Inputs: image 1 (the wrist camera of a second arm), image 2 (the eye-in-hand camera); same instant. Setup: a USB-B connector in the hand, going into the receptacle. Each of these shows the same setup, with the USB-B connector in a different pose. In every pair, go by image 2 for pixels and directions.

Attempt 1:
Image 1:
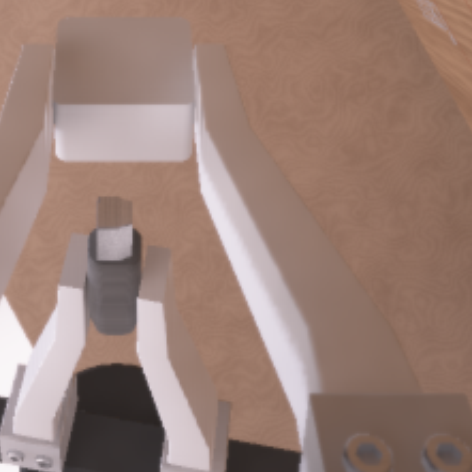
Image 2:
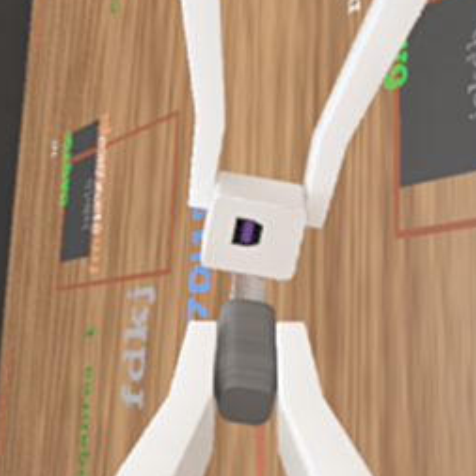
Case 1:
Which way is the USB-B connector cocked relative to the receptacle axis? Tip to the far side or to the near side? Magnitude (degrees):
0 deg
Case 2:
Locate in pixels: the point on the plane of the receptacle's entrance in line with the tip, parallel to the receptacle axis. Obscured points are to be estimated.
(247, 233)
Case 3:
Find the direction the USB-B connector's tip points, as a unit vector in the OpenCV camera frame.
[0.01, -0.42, 0.91]

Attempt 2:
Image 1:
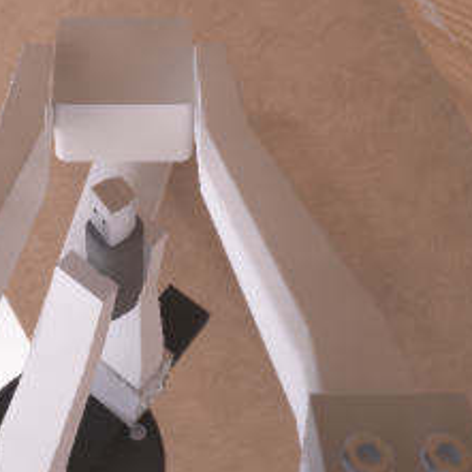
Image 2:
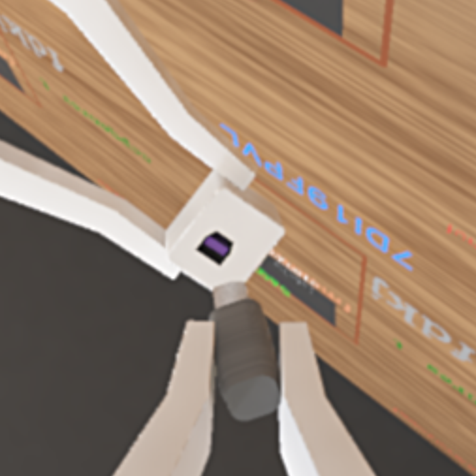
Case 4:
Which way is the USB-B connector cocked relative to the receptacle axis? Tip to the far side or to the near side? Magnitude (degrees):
0 deg
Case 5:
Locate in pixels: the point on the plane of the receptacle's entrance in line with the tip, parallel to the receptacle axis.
(223, 252)
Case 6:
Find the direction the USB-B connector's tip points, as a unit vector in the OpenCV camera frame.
[-0.11, -0.34, 0.93]

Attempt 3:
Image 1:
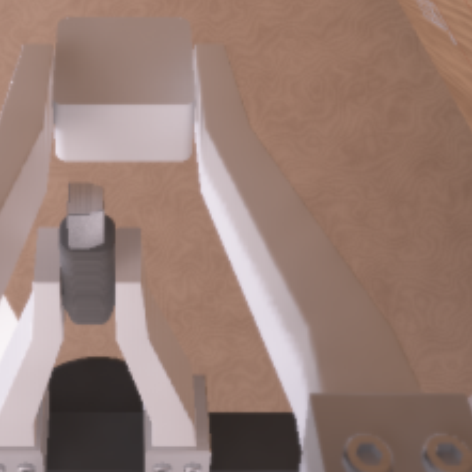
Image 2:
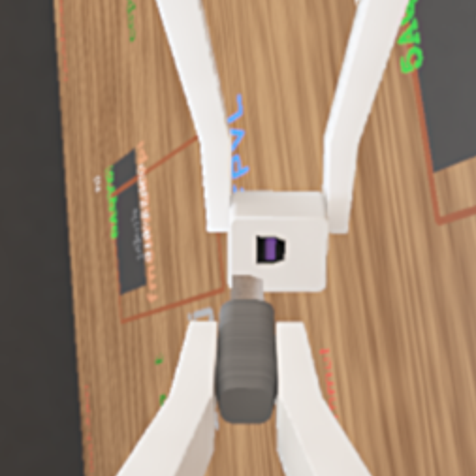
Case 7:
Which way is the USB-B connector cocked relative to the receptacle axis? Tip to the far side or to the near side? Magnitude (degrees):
0 deg
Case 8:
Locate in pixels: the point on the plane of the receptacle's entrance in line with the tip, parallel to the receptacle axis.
(247, 245)
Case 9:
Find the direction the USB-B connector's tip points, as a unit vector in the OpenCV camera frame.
[0.01, -0.42, 0.91]

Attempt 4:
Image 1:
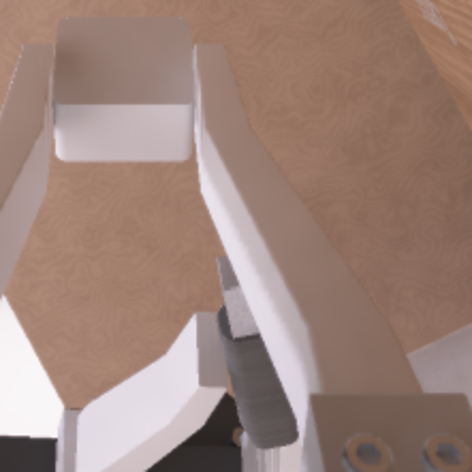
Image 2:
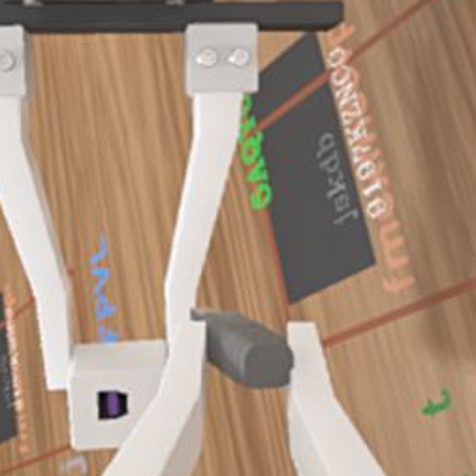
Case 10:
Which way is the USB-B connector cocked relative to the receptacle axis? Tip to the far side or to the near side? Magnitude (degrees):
far side, 13 deg
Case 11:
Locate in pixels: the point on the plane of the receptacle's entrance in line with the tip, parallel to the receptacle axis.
(201, 307)
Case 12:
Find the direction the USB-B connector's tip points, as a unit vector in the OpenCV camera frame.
[-0.33, -0.05, 0.94]

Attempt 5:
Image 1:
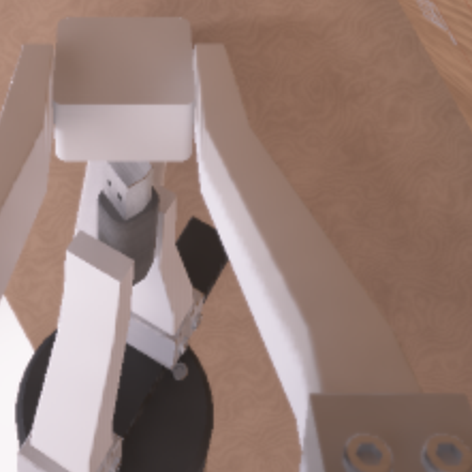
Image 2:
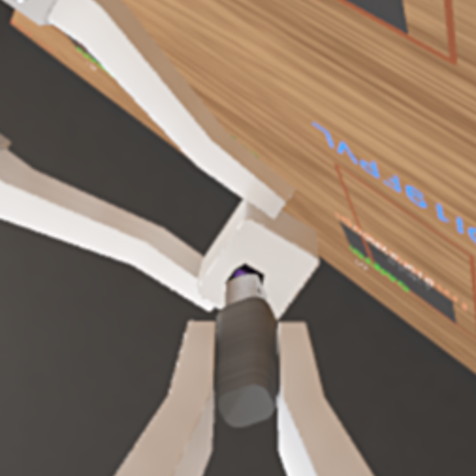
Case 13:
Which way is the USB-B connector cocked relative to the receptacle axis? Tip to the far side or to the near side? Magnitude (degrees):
near side, 3 deg
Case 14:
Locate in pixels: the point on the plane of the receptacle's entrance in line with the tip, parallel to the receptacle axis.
(249, 267)
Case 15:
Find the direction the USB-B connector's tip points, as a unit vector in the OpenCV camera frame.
[0.01, -0.42, 0.91]

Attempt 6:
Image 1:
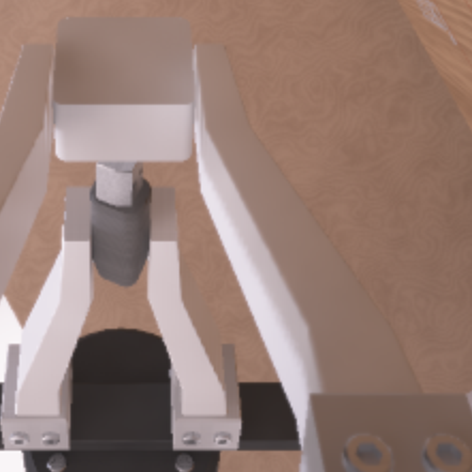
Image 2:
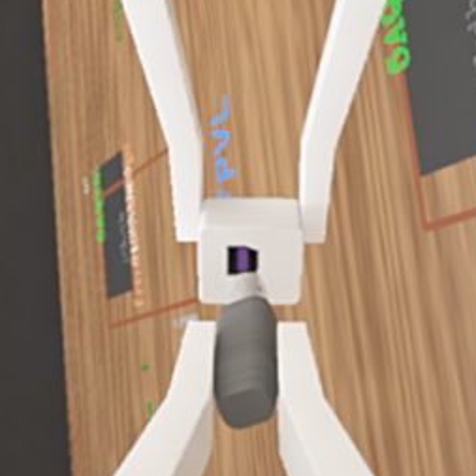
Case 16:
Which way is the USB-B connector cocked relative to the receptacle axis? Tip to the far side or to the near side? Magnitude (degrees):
near side, 2 deg
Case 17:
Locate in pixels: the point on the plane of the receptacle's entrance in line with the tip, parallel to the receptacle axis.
(248, 263)
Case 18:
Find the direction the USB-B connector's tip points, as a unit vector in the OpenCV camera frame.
[0.01, -0.45, 0.89]
